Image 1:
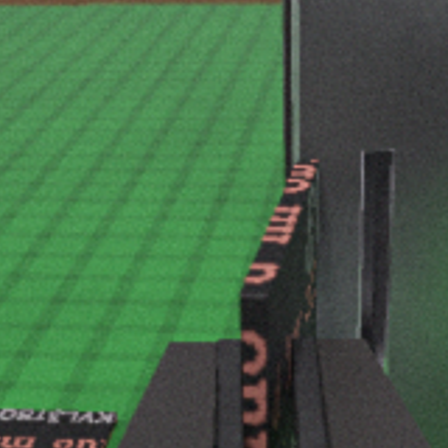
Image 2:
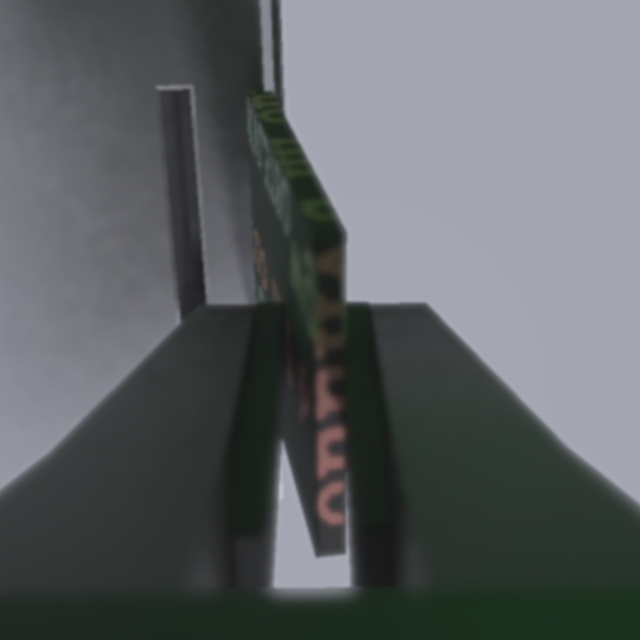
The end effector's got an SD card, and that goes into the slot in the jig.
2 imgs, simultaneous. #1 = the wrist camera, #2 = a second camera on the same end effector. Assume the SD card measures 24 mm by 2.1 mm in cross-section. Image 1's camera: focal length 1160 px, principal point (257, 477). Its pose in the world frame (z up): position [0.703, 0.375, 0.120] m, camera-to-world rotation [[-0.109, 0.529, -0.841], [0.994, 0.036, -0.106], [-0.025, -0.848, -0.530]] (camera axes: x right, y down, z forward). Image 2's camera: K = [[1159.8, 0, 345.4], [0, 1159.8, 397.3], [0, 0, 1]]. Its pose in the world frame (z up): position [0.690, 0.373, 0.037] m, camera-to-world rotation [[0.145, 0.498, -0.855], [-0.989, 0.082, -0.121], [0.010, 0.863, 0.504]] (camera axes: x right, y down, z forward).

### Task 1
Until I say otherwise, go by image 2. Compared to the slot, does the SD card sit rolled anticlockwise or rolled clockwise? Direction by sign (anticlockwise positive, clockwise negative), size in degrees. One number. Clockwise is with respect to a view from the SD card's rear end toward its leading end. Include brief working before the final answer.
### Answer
Across its leading end, its midline runs from (251, 227) to (275, 226)
Matched to the slot, that would run from (251, 227) to (275, 225)
So it's rolled about 1° clockwise
=> -1
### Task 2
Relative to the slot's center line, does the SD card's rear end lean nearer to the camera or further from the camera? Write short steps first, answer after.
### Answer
Leading end at (263, 226)
30 mm back along its center line: (324, 393)
If it were straight, that would be at (246, 399)
The difference has a component of 16.1 px nearer to the camera
At about 13.22 px/mm, that's 16.1 / 13.22 = 1.2 mm
Its rear end leans asin(1.2 / 30) = 2° that way, so its leading end points further from the camera
=> Nearer
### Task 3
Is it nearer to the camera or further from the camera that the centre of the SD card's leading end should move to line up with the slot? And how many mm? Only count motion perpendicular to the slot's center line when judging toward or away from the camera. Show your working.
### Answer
Image 2: leading end at (263, 226), slot at (186, 228)
Image 1: leading end at (306, 279), slot at (374, 274)
Let g be the gap along the axis, d the offset away from image 2's camera, and s the offset to the right in image 2
s ≈ 6.6 mm
In image 2 it looks -1.9 mm out along the axis: 0.39 g + 0.92 d - 0.08 s = -1.9
In image 1 it looks -1.4 mm out along the axis: 0.39 g - 0.81 d - 0.44 s = -1.4
Solving: g = 0.4 mm, d = -1.7 mm
=> 1.7 mm further
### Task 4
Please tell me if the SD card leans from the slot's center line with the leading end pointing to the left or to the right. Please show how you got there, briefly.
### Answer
Leading end at (263, 226)
30 mm back along its center line: (324, 393)
If it were straight, that would be at (246, 399)
The difference has a component of 76.5 px to the right
At about 15.22 px/mm, that's 76.5 / 15.22 = 5.0 mm
Its rear end leans asin(5.0 / 30) = 10° that way, so its leading end points to the left
=> Left
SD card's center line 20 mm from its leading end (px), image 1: (277, 369)
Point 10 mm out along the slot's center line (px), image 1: (385, 315)
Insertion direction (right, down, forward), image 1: [-0.01, -0.53, 0.85]
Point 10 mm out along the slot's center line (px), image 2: (174, 275)
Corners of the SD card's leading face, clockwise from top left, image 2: (246, 90), (271, 89), (279, 347), (256, 349)
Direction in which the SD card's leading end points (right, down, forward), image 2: [-0.19, -0.49, 0.85]
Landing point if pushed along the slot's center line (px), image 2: (263, 225)
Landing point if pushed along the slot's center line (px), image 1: (306, 278)
